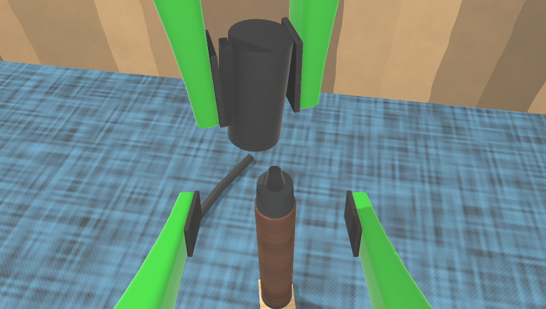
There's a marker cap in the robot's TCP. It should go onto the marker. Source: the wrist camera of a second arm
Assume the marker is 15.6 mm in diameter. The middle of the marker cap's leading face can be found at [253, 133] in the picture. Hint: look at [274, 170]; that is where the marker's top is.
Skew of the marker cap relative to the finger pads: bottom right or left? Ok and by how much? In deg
left, 5.9 degrees
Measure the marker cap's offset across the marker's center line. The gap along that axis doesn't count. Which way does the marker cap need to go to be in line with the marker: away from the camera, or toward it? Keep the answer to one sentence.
It needs to go toward the camera.
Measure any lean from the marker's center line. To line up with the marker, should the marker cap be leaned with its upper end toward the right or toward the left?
Its upper end should be leaned toward the left.
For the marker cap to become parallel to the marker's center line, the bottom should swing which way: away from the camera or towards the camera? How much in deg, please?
away, 1.3 degrees
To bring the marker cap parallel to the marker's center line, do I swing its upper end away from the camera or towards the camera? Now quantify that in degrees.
towards, 1.3 degrees
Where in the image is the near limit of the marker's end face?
[275, 175]
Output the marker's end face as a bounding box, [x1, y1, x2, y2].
[268, 165, 281, 175]
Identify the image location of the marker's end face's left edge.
[268, 170]
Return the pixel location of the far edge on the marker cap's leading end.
[253, 116]
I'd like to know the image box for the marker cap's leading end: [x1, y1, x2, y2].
[227, 116, 280, 152]
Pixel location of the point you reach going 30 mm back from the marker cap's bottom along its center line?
[259, 60]
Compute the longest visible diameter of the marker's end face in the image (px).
13 px
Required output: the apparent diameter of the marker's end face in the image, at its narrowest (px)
10 px
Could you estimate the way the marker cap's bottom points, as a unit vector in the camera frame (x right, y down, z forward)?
[-0.09, 0.70, 0.71]
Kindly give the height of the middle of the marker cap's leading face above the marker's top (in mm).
12.3 mm
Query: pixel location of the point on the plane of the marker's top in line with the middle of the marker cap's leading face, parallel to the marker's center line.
[255, 156]
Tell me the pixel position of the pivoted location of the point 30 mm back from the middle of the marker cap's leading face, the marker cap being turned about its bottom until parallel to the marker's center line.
[249, 62]
